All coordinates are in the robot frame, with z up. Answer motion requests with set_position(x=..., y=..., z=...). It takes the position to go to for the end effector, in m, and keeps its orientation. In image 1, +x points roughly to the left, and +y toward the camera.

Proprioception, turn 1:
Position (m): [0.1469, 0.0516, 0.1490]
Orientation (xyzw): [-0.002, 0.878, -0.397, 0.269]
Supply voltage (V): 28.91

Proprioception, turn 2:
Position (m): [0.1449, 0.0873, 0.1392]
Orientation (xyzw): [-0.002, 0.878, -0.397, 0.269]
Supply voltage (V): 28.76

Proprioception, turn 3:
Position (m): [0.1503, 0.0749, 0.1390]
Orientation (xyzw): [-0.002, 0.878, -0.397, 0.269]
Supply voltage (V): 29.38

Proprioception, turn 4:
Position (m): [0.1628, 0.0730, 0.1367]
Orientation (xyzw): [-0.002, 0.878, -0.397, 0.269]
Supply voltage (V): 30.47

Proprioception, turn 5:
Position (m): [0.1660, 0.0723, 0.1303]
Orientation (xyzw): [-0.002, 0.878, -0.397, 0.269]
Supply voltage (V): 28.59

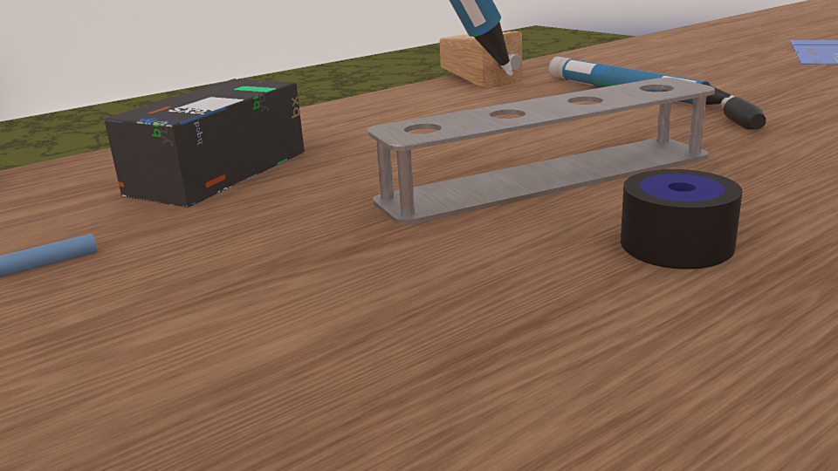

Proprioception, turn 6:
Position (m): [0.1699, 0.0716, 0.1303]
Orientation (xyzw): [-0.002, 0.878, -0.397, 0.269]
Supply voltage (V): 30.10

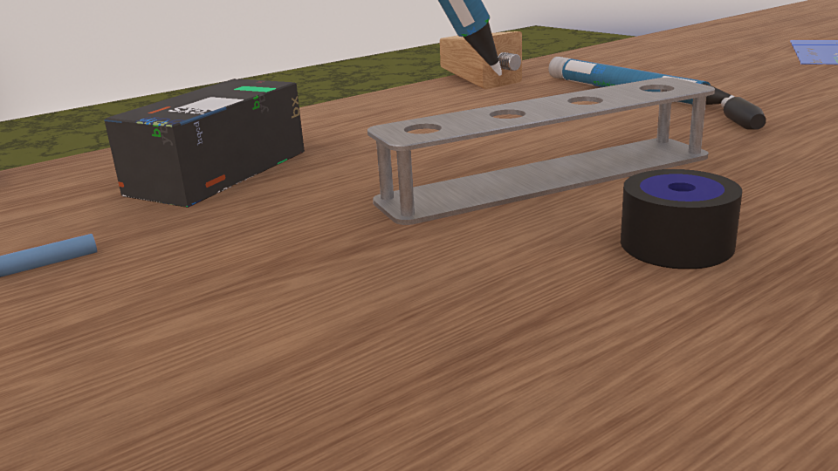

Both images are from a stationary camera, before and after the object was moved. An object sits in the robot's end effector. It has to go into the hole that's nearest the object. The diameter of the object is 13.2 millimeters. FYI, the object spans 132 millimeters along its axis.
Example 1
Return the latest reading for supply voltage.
30.10 V
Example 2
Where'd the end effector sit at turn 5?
[0.1660, 0.0723, 0.1303]
